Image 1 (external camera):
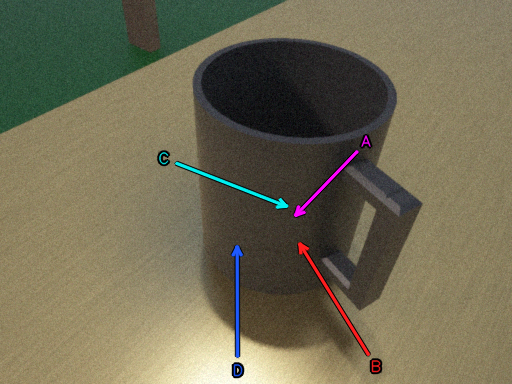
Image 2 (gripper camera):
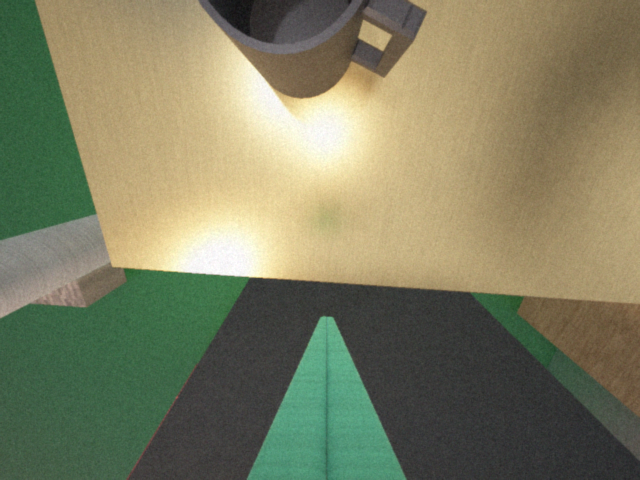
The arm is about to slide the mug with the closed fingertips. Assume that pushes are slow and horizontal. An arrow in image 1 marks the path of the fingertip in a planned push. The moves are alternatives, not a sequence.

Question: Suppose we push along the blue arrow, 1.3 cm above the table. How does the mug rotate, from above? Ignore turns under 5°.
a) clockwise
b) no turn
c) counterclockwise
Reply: a

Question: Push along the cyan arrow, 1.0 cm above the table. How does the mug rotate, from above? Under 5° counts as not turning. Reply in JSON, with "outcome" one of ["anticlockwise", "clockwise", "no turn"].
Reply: {"outcome": "clockwise"}
